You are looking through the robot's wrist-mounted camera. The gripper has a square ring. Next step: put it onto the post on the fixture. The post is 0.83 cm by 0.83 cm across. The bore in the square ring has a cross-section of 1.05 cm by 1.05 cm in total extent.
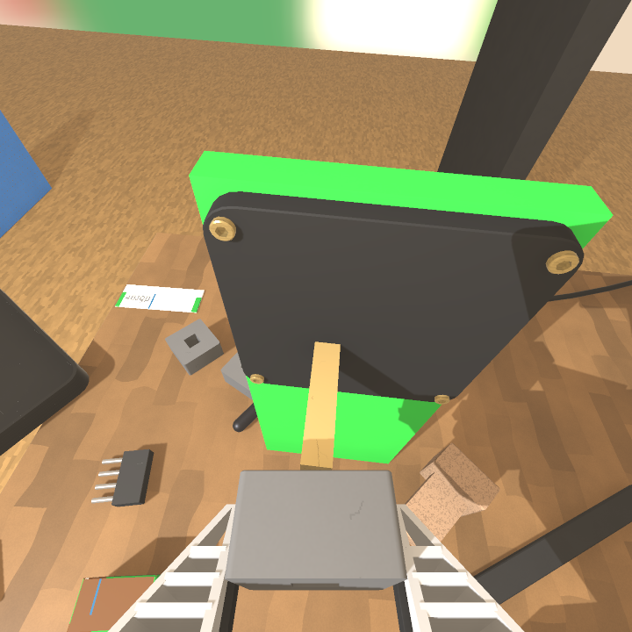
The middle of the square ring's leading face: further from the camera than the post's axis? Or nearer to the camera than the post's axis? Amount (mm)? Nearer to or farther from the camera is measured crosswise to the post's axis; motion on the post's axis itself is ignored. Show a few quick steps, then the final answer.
Leading end at (315, 491), post at (315, 470)
Gap along the axis ≈ 5.1 mm
Pushed straight on, it lands at (317, 470)
Its miss has a component of 0.3 px nearer to the camera
Scale that way ≈ 0.86 px/mm
Offset = 0.3 / 0.86 = 0.3 mm
Answer: Nearer, 0.3 mm
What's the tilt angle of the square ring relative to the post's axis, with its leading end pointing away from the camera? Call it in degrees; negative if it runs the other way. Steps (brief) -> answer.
If it were straight, the square ring would be seen about 81° from end-on
It's seen about 75° from end-on
Its tail end leans 81 - 75 = 6° nearer to the camera, so its leading end points further from the camera
Answer: 6
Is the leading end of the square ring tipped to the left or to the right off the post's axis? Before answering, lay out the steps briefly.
Leading end at (315, 491)
10 mm back along its center line: (315, 538)
If it were straight, that would be at (311, 538)
The difference has a component of 4.1 px to the right
At about 4.24 px/mm, that's 4.1 / 4.24 = 1.0 mm
Its tail end leans asin(1.0 / 10) = 6° that way, so its leading end points to the left
Answer: Left
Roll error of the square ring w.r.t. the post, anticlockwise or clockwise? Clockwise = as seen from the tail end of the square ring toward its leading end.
Anticlockwise
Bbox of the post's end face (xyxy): [300, 464, 332, 475]
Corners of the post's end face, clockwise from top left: (300, 464), (332, 468), (329, 475), (300, 471)
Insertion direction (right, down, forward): [0.10, -0.79, 0.60]
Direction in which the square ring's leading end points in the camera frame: [0.00, -0.73, 0.68]
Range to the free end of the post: 9.6 cm
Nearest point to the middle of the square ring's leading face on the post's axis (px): (313, 491)
